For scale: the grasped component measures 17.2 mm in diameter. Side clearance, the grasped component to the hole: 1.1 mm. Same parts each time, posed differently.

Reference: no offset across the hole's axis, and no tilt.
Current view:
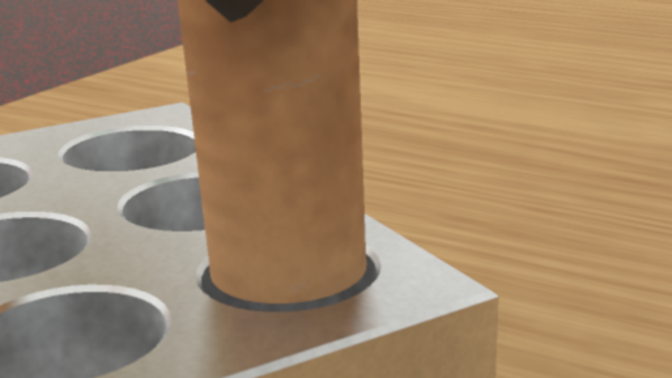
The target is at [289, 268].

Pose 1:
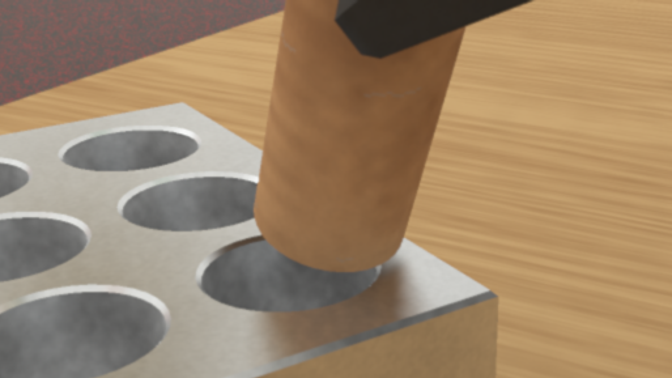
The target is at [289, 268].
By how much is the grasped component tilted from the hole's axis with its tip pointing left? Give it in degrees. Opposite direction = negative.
+12
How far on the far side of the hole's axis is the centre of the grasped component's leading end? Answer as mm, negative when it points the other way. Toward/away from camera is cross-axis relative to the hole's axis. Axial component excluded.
+4.3
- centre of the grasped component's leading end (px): [329, 219]
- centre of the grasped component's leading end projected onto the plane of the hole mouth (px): [331, 250]
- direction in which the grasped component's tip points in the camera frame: [-0.23, 0.68, 0.69]

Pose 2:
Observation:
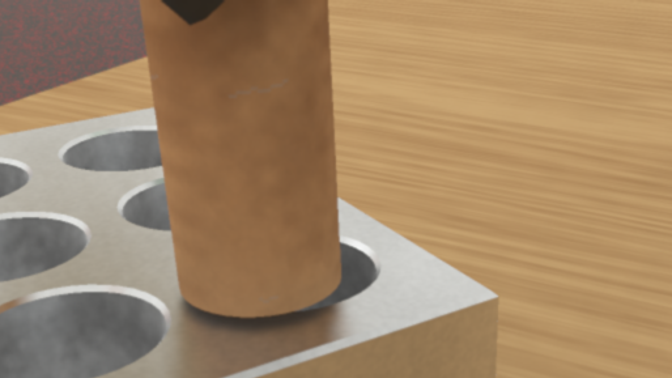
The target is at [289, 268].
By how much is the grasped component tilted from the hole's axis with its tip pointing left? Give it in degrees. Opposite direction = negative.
0
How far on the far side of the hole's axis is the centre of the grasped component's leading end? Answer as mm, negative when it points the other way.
-3.8
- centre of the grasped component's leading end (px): [260, 278]
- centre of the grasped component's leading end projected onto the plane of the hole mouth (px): [261, 285]
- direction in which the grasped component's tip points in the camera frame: [0.01, 0.87, 0.49]

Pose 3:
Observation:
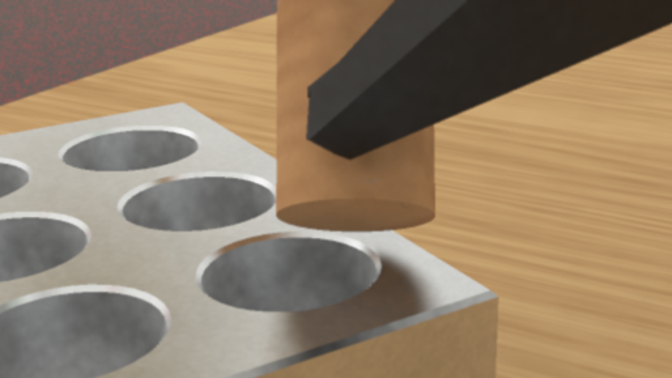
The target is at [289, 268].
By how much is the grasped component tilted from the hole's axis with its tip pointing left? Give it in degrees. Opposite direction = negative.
+3
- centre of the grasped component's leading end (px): [356, 216]
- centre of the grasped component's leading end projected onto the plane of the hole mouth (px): [358, 267]
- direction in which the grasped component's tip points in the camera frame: [0.01, 1.00, -0.10]

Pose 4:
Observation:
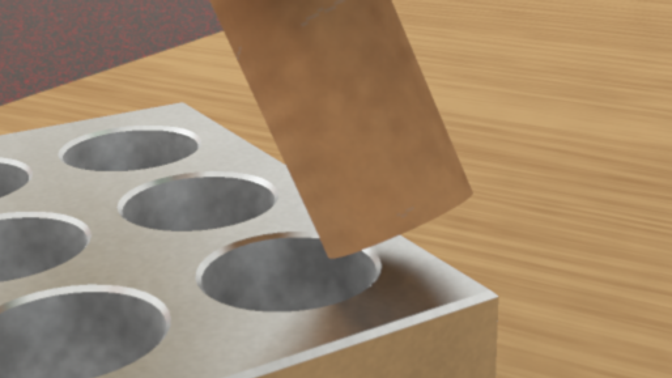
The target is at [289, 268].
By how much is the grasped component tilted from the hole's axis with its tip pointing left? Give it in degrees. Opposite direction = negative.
-22
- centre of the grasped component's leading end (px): [400, 224]
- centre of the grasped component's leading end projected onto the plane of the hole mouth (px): [401, 266]
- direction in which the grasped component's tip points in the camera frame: [0.40, 0.89, 0.21]

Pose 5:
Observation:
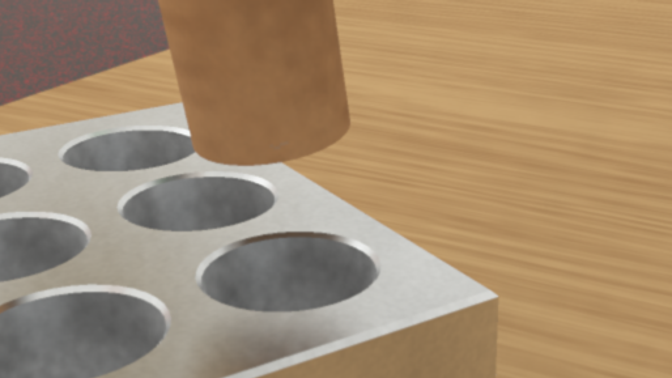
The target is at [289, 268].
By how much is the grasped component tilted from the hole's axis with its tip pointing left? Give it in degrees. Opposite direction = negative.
-6
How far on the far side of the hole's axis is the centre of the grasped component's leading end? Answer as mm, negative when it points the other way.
+5.2
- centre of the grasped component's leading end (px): [271, 131]
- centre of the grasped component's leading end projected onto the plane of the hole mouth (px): [281, 249]
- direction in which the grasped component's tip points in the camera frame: [0.10, 0.83, 0.55]

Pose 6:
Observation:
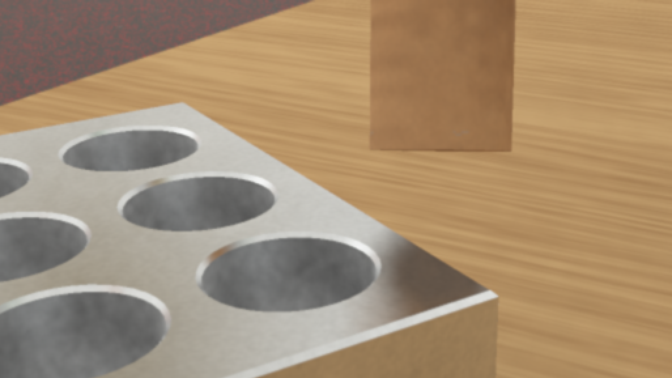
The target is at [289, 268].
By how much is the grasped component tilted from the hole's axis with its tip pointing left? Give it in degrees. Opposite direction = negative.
+2
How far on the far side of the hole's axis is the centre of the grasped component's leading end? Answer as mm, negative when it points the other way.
+15.5
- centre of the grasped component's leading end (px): [440, 150]
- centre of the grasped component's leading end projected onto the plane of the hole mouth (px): [440, 210]
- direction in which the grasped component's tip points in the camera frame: [-0.01, 0.99, 0.16]

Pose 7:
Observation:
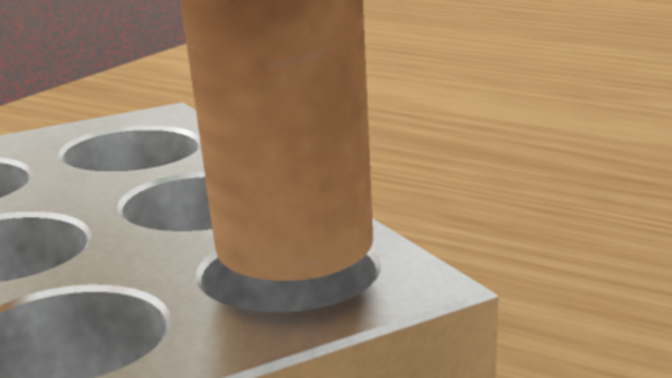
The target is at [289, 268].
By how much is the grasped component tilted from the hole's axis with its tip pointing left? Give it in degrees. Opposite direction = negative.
-1
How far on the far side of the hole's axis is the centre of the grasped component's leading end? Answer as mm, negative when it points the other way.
-0.2
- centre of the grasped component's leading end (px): [294, 241]
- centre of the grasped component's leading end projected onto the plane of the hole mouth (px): [296, 268]
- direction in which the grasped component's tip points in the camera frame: [0.02, 0.84, 0.55]
